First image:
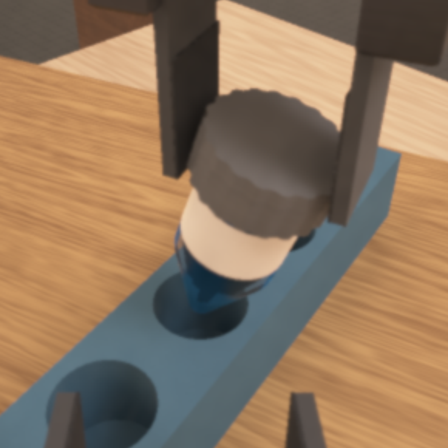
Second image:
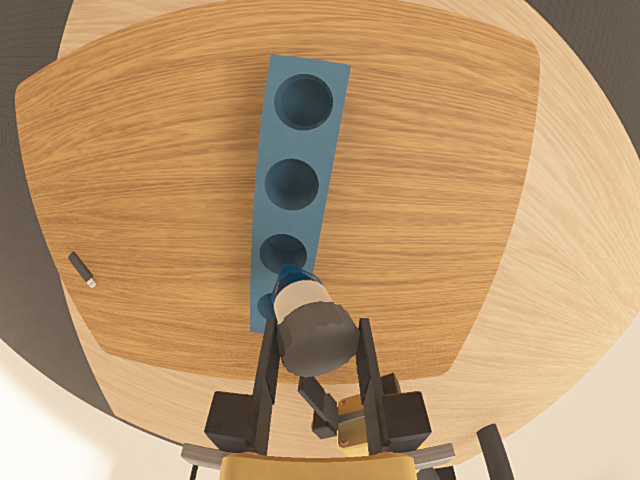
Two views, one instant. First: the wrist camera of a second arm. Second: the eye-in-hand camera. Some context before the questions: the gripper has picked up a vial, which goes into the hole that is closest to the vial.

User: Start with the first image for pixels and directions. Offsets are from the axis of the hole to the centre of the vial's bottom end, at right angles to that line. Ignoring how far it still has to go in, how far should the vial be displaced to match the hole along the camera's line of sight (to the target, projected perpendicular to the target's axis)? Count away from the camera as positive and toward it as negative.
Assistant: +6.0 mm
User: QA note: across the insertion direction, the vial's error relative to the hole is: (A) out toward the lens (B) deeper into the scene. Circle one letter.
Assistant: A
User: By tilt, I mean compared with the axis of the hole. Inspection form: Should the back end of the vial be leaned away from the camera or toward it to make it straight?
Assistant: The back end should be leaned 9.0° away from the camera.
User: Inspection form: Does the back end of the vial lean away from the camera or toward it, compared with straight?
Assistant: The back end leans 9.0° toward the camera.
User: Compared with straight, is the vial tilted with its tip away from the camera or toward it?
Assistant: It's tilted with its tip away from the camera.
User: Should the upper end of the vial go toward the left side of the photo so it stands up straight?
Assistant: Yes
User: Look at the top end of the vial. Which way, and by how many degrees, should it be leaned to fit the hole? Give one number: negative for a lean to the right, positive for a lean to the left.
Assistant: +16.1°
